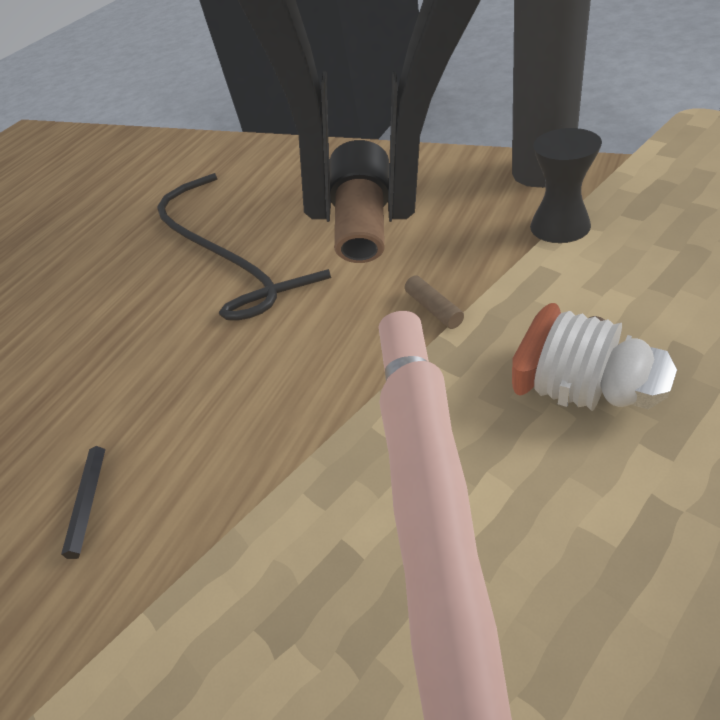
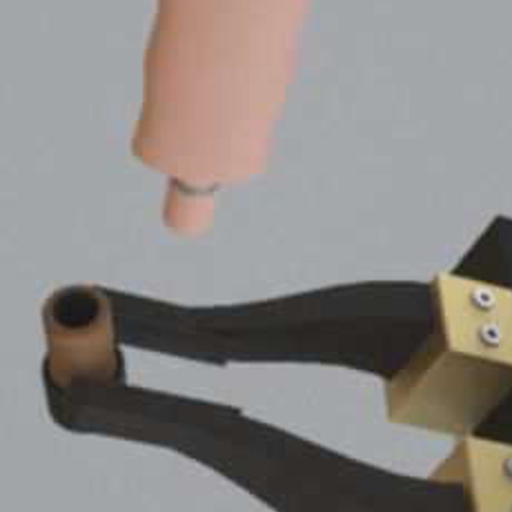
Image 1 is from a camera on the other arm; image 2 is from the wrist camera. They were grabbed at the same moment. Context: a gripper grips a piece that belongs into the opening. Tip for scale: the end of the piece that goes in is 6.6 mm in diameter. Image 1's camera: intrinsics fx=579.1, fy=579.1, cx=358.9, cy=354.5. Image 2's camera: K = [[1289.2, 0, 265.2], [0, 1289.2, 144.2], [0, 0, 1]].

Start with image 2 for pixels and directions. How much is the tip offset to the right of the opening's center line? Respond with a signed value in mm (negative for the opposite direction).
17
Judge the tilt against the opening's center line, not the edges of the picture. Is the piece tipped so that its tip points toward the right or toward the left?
Its tip points toward the left.
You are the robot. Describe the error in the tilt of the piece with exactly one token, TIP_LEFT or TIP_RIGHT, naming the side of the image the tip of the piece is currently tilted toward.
TIP_LEFT
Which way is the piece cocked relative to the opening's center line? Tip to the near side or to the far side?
far side
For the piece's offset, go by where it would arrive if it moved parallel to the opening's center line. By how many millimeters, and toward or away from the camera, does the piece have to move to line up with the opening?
8 mm away from the camera.
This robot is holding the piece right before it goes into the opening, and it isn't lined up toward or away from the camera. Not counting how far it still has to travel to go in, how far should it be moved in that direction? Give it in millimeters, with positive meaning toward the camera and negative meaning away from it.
-8 mm
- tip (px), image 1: (399, 323)
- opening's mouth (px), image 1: (359, 249)
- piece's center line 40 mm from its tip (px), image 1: (444, 592)
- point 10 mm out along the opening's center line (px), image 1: (359, 290)
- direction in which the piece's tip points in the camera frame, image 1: [-0.09, -0.81, 0.58]
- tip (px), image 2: (186, 216)
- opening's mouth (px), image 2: (75, 309)
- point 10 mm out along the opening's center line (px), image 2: (69, 266)
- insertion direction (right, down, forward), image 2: [-0.02, 0.71, 0.70]
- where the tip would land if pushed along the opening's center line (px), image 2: (190, 340)
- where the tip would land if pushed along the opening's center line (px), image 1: (394, 189)
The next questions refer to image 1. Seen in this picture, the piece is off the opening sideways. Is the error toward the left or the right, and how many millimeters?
Toward the right, 7 mm
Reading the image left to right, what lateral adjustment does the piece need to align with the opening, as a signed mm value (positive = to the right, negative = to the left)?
-7 mm
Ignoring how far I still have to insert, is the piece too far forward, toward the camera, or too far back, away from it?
It's too far forward.
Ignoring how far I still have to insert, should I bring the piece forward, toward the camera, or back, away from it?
I should bring it back.
